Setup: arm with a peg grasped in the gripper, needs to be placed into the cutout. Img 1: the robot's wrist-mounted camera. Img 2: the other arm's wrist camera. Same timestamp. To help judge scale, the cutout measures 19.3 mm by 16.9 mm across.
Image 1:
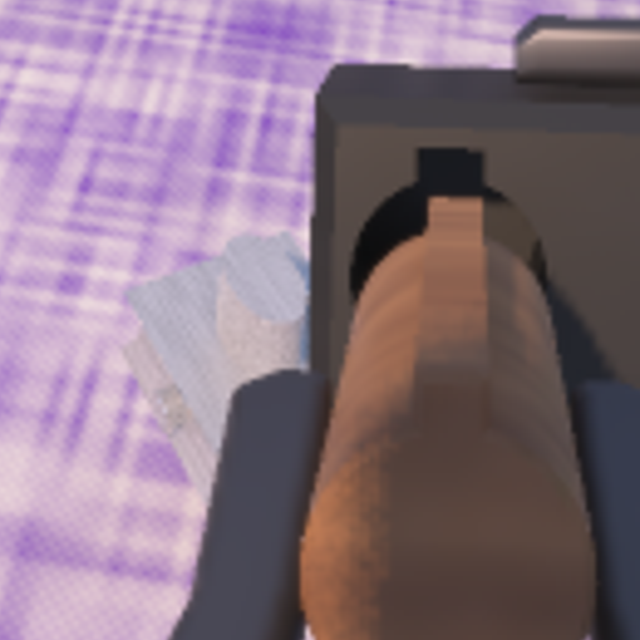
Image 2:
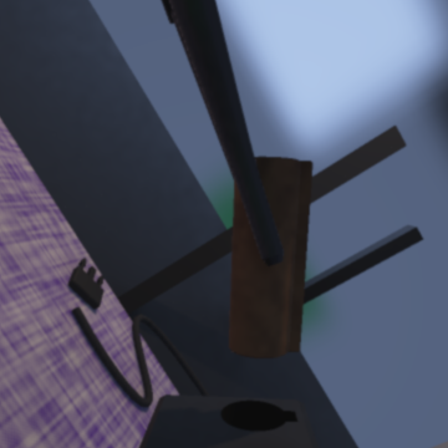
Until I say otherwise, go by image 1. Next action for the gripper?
It's lined up and straight, so guide it straight in.
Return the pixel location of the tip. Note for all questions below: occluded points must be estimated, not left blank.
(452, 331)
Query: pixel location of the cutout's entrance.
(448, 278)
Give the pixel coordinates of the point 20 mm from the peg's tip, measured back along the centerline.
(451, 418)
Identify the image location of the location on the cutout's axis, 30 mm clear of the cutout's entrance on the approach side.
(444, 388)
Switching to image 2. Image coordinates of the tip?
(258, 349)
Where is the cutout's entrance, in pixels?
(253, 414)
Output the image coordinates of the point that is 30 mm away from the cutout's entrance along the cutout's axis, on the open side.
(259, 299)
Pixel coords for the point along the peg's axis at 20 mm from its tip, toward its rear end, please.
(262, 267)
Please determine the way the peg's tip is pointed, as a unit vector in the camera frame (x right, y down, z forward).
[-0.03, 0.98, 0.20]
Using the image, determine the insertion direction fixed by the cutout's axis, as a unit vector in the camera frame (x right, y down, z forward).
[-0.03, 0.98, 0.20]
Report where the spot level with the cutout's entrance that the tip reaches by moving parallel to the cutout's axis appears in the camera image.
(255, 415)
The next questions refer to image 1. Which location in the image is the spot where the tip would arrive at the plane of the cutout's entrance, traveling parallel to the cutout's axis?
(454, 273)
